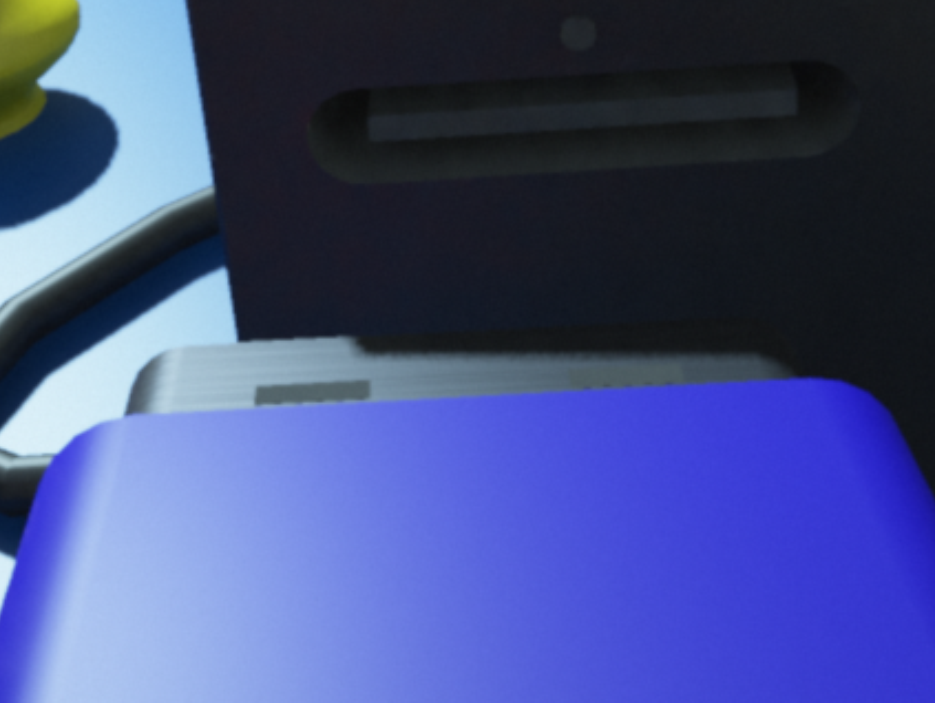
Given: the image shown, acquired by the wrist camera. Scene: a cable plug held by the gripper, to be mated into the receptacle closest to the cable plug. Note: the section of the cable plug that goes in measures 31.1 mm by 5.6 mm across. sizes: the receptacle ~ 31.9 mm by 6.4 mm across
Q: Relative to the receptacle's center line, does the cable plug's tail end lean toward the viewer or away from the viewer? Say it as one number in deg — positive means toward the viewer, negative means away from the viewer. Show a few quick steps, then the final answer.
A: If it were straight, the cable plug would be seen about 39° from end-on
It's seen about 29° from end-on
Its tail end leans 39 - 29 = 10° toward the viewer, so its tip points away from the viewer
Answer: 10
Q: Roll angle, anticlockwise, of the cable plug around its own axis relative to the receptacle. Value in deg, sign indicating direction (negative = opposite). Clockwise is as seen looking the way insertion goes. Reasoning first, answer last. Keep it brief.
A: Across its tip, its midline runs from (137, 401) to (788, 366)
Matched to the receptacle, that would run from (138, 416) to (788, 351)
So it's rolled about 3° clockwise
Answer: -3
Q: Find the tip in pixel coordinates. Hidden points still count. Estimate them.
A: (466, 383)
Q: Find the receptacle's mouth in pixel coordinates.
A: (583, 123)
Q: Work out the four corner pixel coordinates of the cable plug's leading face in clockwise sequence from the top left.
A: (133, 345), (789, 311), (787, 420), (141, 456)
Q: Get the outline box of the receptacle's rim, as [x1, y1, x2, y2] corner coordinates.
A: [306, 57, 855, 187]
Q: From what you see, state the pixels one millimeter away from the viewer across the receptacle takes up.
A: 14.9
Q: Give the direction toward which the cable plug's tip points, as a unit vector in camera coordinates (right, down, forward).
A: [-0.07, -0.23, 0.97]
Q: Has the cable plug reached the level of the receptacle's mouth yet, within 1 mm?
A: No
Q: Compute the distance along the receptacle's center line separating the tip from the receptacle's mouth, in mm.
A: 22.2
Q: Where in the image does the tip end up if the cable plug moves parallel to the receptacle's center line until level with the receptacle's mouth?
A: (469, 130)
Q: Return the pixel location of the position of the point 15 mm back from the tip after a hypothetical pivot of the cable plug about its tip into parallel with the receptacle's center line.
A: (463, 634)
